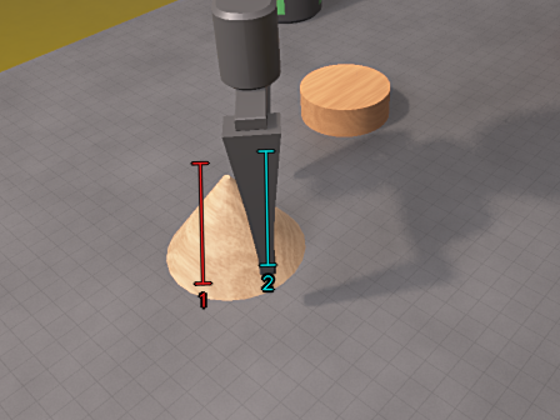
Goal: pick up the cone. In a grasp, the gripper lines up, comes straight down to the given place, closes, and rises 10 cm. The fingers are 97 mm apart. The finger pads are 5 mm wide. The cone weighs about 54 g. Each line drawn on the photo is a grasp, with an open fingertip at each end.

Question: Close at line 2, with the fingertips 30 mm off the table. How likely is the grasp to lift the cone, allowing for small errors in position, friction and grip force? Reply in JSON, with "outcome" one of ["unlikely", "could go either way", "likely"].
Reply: {"outcome": "unlikely"}
